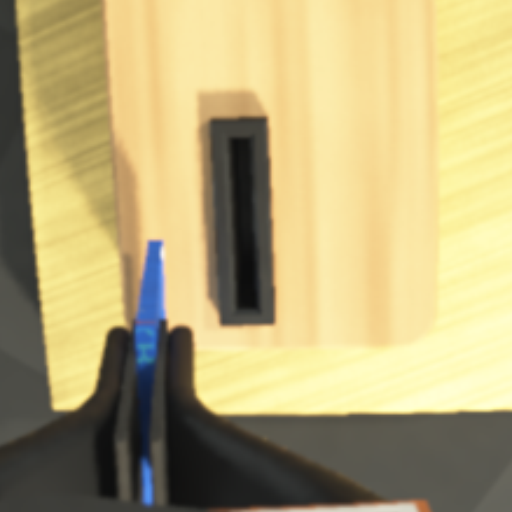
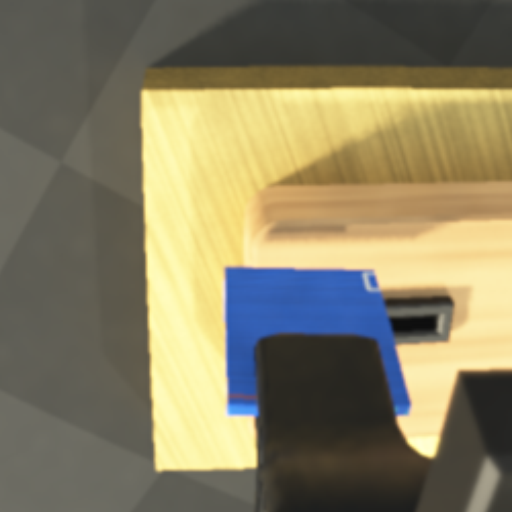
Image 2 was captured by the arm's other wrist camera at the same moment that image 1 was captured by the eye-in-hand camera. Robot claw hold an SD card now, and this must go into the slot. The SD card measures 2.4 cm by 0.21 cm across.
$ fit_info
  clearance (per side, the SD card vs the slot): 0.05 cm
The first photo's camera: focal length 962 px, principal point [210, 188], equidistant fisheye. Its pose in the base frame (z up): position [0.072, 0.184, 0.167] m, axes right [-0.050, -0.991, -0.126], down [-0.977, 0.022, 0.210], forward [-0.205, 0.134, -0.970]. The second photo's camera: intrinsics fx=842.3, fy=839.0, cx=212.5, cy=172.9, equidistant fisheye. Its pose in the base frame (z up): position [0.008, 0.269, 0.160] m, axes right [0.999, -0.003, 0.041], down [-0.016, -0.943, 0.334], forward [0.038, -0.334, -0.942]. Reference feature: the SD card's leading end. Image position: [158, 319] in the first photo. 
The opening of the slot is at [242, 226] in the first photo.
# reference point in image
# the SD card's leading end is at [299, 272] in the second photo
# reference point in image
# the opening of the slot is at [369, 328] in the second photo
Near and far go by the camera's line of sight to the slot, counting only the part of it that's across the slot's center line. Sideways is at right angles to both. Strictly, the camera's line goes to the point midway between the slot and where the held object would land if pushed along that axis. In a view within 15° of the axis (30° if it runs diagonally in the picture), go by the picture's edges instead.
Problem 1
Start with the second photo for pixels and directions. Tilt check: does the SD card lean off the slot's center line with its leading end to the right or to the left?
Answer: right
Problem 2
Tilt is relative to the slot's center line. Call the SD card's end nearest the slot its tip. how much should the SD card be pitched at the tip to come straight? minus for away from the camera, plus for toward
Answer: -7°
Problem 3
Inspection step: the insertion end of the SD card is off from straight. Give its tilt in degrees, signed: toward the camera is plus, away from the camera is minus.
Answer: 7°
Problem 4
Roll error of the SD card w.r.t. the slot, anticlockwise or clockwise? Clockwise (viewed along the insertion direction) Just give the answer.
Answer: clockwise
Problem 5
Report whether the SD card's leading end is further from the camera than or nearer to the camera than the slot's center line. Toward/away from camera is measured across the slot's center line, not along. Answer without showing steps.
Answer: nearer
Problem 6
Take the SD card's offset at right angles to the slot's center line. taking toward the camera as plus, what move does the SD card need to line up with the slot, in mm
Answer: -16.0 mm
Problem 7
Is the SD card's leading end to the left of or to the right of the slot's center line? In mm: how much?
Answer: left, 7.6 mm
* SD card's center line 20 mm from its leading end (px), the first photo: [153, 380]
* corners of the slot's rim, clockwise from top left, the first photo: [227, 138], [249, 137], [256, 311], [235, 311]
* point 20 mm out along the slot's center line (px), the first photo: [226, 268]
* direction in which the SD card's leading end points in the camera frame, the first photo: [-0.02, -0.24, 0.97]
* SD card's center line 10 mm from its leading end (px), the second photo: [305, 310]
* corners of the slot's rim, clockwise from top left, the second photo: [297, 323], [440, 316], [438, 332], [296, 339]
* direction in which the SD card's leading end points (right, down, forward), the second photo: [0.00, -0.47, 0.89]
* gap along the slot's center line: 2.4 mm
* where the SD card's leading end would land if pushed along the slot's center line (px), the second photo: [297, 266]
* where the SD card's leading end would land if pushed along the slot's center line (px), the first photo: [161, 313]
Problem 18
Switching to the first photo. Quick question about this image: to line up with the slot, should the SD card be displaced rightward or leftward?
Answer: It should be displaced rightward.
